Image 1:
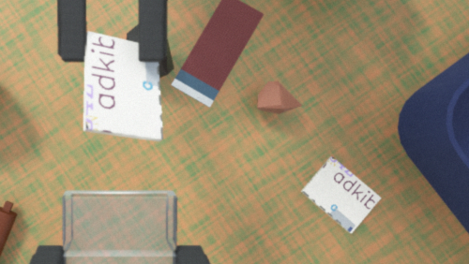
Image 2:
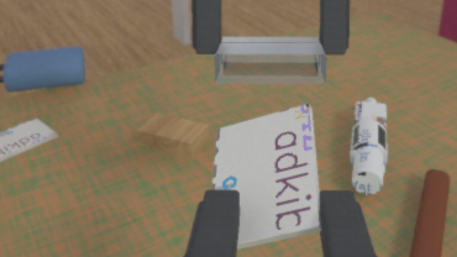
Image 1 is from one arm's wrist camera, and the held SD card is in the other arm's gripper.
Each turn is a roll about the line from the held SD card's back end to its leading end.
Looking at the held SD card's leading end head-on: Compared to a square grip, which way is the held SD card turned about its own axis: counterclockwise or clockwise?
Clockwise

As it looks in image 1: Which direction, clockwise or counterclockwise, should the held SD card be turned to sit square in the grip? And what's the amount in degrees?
22 degrees counterclockwise

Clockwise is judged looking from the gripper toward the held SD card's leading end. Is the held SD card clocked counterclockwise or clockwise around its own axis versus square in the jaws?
Counterclockwise

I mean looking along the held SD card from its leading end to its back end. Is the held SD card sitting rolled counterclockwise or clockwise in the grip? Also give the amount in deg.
22 degrees clockwise
